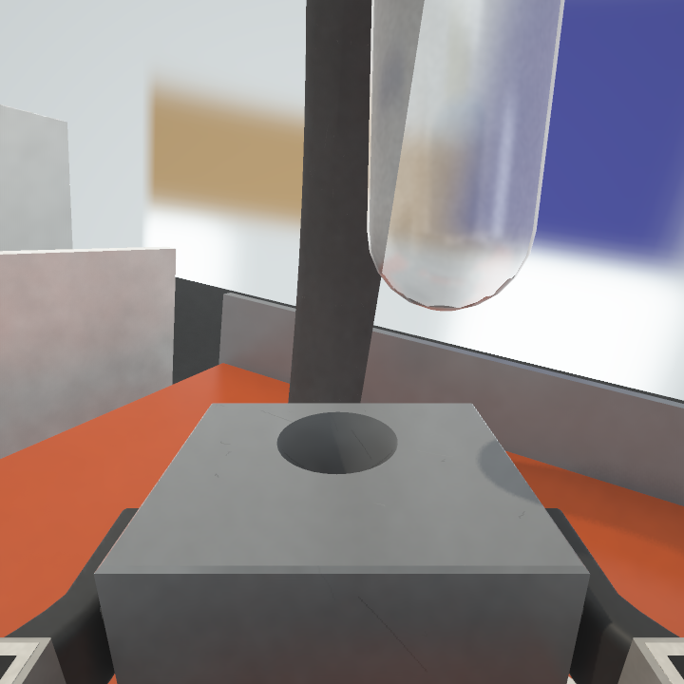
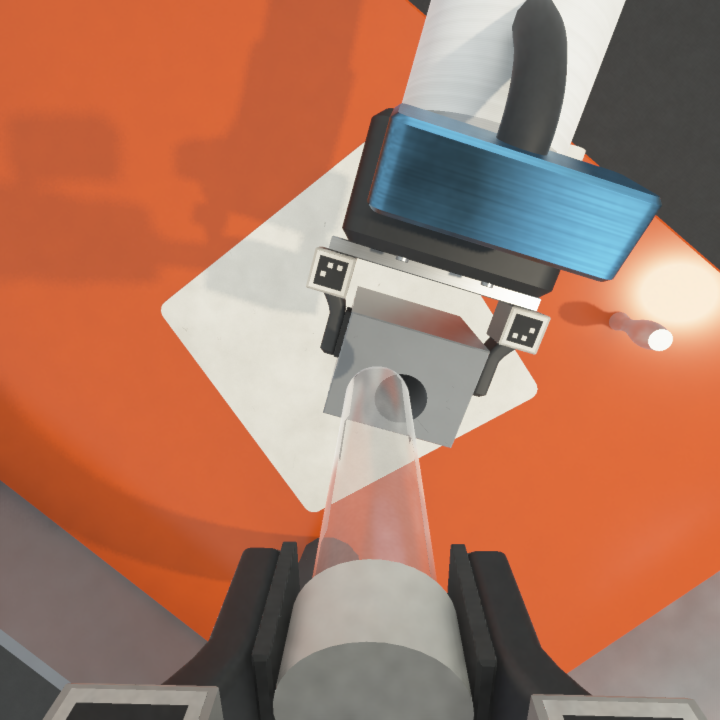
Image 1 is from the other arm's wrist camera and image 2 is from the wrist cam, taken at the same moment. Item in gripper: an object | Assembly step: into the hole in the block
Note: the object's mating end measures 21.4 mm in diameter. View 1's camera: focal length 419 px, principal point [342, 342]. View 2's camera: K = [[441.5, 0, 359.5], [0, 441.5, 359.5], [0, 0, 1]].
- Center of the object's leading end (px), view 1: [442, 308]
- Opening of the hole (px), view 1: [337, 438]
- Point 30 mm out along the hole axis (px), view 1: [336, 279]
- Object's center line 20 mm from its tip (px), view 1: [453, 152]
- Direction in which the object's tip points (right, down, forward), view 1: [-0.01, 0.96, 0.26]
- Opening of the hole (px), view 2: [400, 398]
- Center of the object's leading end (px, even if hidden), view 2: [377, 385]
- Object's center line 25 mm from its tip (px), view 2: [376, 418]
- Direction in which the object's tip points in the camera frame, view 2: [0.04, -0.34, 0.94]
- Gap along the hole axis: 28.0 mm
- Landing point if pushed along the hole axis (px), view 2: [376, 361]
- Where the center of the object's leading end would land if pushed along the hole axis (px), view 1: [430, 482]

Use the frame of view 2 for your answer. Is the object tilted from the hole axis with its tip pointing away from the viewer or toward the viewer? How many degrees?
Toward, 1°

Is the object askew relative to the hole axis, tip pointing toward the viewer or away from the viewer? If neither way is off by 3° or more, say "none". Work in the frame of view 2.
none

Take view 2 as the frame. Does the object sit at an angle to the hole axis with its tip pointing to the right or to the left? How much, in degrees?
Right, 1°

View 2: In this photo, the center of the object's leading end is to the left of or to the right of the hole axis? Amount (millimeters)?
Left, 8.6 mm

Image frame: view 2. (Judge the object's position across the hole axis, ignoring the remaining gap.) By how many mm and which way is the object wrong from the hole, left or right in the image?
8.6 mm left

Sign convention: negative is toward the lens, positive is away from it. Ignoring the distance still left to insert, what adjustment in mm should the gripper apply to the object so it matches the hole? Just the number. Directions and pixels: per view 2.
18.0

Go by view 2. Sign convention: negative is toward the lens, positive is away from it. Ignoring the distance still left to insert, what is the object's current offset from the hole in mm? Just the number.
-18.0

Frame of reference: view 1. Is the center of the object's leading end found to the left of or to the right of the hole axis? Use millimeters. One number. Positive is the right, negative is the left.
+16.1

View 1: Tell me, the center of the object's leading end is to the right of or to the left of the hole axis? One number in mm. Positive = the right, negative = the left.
+16.1
